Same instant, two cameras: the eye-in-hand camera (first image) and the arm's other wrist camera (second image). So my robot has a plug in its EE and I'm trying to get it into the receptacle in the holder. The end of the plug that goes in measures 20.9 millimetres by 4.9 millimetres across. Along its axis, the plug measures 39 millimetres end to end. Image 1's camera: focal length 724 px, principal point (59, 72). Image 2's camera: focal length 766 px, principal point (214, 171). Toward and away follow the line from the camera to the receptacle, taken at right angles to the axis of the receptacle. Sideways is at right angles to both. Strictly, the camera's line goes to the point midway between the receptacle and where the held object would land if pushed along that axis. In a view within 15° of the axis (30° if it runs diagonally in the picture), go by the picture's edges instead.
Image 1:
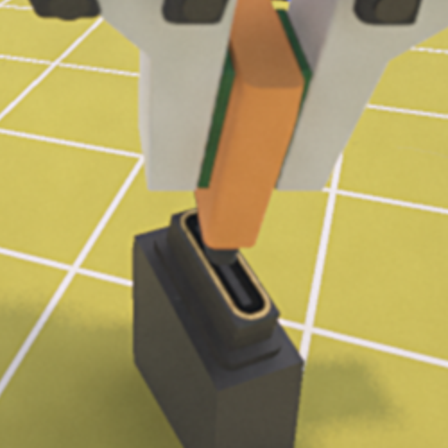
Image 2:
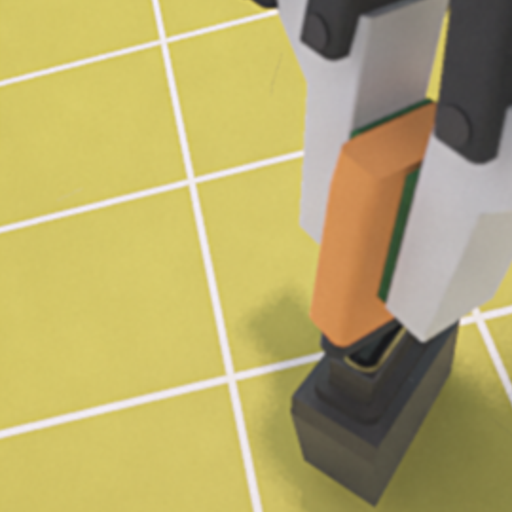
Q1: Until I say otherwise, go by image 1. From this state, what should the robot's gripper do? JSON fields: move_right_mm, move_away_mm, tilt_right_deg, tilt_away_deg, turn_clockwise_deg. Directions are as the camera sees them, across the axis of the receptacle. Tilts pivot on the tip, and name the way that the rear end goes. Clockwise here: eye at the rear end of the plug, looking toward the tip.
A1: {"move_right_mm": 3.8, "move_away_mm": -4.4, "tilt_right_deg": 0, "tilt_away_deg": 2, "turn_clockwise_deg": -19}
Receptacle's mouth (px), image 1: (223, 260)
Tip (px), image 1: (211, 213)
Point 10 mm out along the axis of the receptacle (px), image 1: (234, 222)
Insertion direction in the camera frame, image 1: [-0.03, 0.77, 0.64]
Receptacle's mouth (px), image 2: (387, 321)
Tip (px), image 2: (374, 323)
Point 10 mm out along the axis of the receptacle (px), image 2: (395, 282)
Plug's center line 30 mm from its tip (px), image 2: (408, 184)
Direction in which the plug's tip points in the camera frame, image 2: [-0.02, 0.75, 0.66]
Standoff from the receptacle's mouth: 0.55 cm
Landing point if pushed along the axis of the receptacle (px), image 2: (370, 344)
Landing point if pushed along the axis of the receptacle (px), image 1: (206, 233)

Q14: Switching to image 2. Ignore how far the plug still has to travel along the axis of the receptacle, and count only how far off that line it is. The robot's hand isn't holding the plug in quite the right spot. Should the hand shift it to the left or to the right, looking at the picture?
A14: It should shift it to the right.
